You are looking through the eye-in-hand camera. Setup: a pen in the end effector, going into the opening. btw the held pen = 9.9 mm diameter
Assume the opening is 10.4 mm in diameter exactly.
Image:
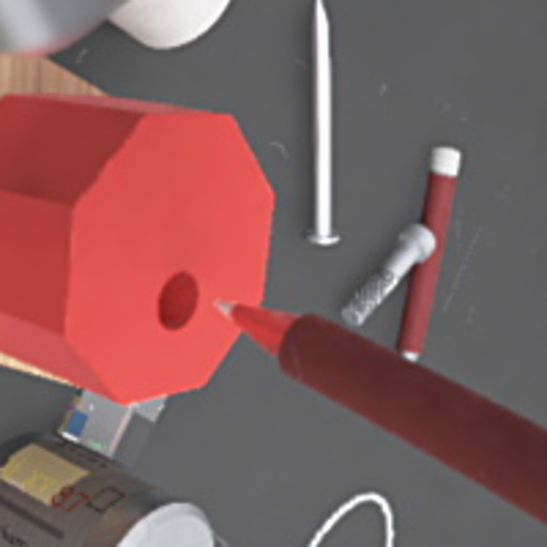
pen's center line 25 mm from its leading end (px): (327, 357)
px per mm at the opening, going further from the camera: 3.9
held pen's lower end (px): (216, 302)
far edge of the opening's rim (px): (196, 307)

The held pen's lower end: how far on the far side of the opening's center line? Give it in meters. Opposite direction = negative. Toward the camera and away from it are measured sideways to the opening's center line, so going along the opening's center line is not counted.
-0.0030

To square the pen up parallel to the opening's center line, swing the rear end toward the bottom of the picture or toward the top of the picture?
up
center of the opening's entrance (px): (178, 301)
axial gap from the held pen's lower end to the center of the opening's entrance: 0.0099 m
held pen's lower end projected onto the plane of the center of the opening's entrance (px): (170, 287)
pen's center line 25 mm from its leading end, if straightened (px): (349, 347)

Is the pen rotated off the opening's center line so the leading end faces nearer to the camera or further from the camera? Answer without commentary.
further

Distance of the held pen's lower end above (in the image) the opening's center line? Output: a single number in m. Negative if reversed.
0.0017
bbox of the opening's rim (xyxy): [156, 271, 199, 331]
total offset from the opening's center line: 0.0035 m
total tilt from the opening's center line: 11.1 degrees
